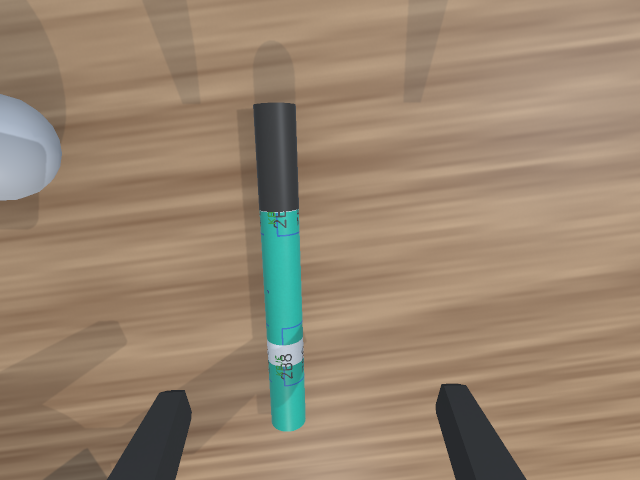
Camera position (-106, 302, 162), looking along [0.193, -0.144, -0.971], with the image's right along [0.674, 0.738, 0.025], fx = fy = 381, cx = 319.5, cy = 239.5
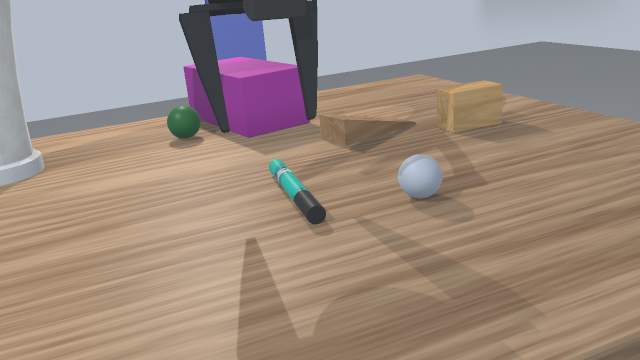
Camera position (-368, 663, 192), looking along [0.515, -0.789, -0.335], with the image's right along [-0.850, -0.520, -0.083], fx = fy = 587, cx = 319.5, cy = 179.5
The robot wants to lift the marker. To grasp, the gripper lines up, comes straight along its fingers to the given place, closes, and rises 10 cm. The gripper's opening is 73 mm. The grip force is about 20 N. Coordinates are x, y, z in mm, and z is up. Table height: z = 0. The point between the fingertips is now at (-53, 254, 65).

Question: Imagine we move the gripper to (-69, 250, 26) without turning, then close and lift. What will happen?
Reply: The fingers miss it, and close on air.
